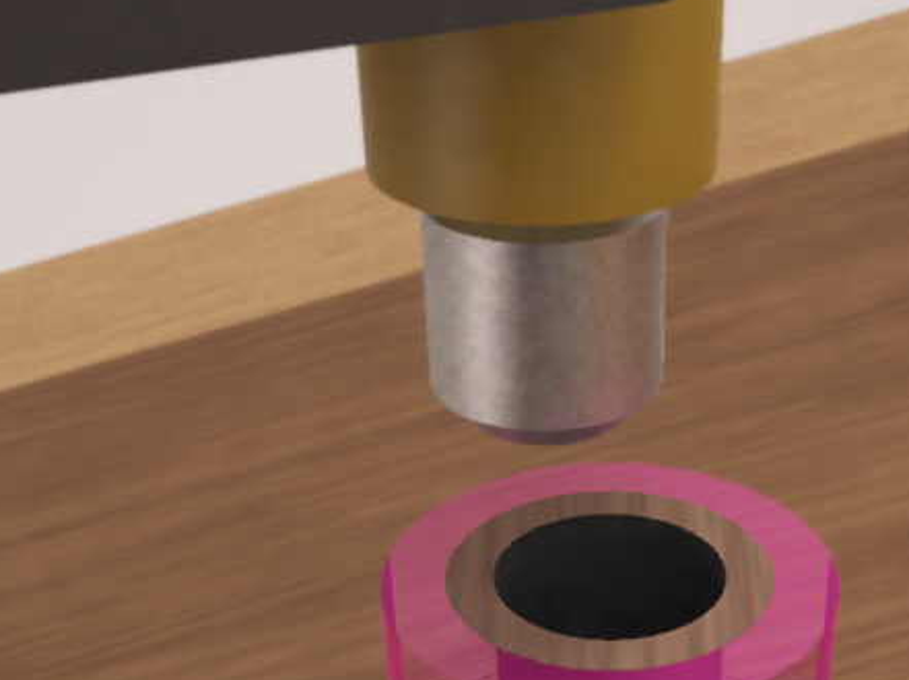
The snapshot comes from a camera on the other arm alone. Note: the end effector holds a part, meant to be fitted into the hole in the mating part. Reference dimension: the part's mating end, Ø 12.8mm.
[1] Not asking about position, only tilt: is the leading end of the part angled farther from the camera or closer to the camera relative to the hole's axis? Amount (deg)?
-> 0°
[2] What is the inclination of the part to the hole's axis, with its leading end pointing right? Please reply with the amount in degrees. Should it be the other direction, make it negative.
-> 0
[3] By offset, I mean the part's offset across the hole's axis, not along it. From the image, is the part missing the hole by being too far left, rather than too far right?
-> Yes
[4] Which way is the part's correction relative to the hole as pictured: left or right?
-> Right
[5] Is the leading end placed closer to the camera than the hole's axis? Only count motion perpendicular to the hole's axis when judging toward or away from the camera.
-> no
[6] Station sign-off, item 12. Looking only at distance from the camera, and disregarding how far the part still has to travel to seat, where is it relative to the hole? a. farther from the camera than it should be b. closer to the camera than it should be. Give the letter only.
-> a
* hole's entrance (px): (609, 574)
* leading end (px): (547, 407)
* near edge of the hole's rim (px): (612, 641)
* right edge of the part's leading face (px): (627, 406)
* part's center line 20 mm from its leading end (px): (539, 40)
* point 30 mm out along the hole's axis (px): (611, 33)
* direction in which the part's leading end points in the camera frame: [0.00, 0.83, 0.56]
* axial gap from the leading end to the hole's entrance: 9 mm
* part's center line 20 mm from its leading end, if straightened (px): (539, 40)
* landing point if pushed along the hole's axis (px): (550, 540)
